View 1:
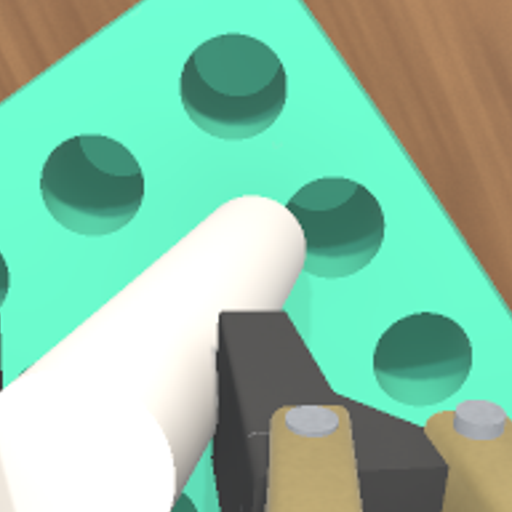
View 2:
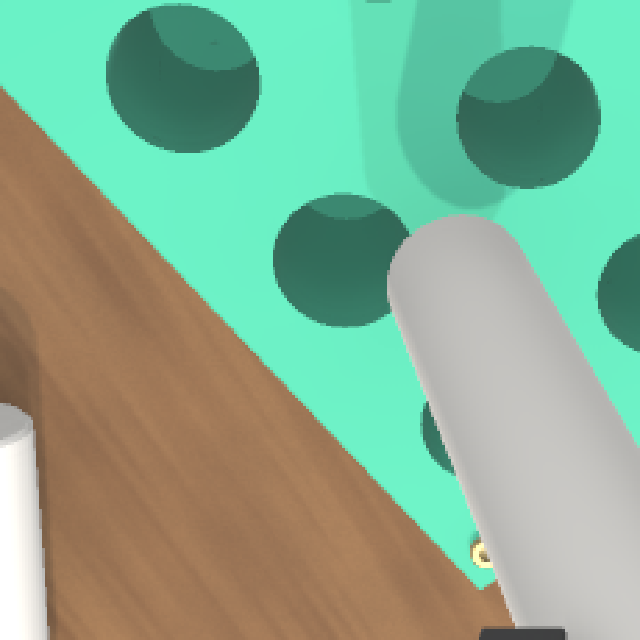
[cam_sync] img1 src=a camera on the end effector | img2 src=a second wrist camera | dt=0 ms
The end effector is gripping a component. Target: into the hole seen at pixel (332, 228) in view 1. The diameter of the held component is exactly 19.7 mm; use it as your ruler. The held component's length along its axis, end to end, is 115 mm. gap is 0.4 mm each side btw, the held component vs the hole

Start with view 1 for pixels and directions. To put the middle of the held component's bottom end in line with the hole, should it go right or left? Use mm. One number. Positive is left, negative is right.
-15.3
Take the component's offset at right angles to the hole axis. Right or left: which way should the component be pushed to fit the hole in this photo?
It should be pushed to the right.
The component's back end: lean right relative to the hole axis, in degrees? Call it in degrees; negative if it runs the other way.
-7
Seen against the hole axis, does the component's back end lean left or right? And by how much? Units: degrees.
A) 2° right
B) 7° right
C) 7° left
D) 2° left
C
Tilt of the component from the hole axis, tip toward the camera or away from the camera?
Away
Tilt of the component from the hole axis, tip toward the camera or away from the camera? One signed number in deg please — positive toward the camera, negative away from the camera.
-7
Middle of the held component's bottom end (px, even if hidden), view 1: [253, 247]
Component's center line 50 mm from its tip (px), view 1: [203, 310]
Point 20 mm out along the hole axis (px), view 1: [339, 258]
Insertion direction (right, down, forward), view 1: [0.13, -0.21, 0.97]
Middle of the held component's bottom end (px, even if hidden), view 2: [456, 277]
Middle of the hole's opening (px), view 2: [344, 261]
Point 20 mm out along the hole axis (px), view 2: [344, 311]
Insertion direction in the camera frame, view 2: [-0.13, -0.41, 0.90]
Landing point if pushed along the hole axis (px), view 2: [451, 250]
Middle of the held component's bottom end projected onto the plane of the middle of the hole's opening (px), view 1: [253, 230]
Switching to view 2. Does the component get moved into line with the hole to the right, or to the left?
left
